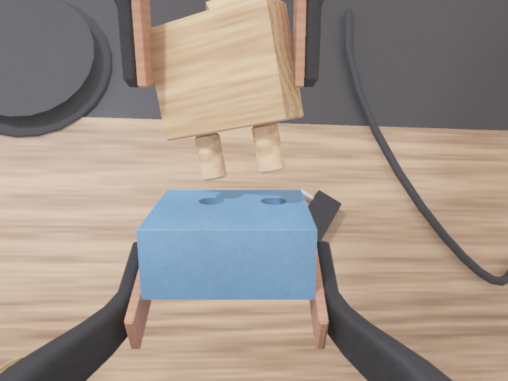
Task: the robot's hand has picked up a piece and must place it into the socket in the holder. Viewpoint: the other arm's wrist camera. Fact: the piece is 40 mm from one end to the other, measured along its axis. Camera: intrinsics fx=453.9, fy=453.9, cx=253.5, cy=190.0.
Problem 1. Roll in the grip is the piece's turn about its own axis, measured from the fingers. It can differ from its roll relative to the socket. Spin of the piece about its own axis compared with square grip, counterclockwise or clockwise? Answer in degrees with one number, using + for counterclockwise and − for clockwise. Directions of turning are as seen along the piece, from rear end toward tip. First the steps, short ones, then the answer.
Across its tip, its midline runs from [204, 180] to [283, 169]
Square in the fingers, that would run from [199, 182] to [286, 167]
So it's rolled about 24° clockwise
=> -24
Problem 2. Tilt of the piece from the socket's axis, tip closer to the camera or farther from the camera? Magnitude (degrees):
Closer, 6°
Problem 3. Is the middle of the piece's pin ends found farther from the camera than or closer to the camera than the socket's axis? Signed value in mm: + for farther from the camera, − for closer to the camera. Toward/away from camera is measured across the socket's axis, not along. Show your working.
Tip at [242, 175], socket at [242, 201]
Gap along the axis ≈ 7.6 mm
Pushed straight in, it lands at [242, 203]
Its miss has a component of 2.4 px closer to the camera
Scale that way ≈ 1.03 px/mm
Offset = 2.4 / 1.03 = 2.3 mm
=> -2.3
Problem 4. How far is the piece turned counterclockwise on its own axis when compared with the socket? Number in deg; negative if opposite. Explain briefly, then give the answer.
Across its tip, its midline runs from [204, 180] to [283, 169]
Matched to the socket, that would run from [199, 182] to [286, 167]
So it's rolled about 24° clockwise
=> -24
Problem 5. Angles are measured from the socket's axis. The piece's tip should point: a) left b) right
a
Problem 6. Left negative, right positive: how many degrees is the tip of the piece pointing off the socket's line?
10°
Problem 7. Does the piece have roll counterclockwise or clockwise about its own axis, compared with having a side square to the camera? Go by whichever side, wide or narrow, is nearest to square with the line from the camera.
Clockwise
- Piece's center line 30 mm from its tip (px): [221, 56]
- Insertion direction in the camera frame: [0.00, 0.97, 0.25]
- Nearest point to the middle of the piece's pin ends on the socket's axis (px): [242, 173]
